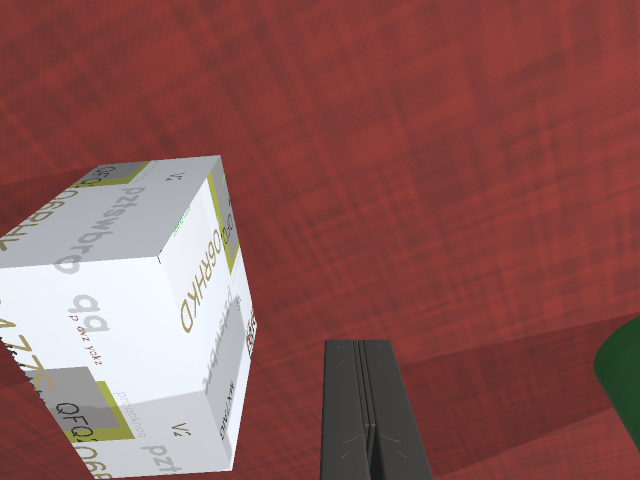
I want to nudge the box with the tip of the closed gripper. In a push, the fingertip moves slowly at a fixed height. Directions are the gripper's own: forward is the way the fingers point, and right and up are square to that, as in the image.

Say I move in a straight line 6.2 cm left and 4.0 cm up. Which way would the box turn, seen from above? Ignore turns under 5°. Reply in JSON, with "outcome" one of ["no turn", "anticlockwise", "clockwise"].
{"outcome": "anticlockwise"}

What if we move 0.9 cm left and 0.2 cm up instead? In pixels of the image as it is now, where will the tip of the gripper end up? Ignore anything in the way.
(315, 356)

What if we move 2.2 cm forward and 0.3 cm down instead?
(349, 309)

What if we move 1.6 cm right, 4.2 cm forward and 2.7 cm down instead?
(384, 323)

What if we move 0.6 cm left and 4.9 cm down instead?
(325, 479)

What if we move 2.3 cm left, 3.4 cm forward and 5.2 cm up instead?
(256, 98)

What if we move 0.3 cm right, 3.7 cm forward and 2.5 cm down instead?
(351, 331)
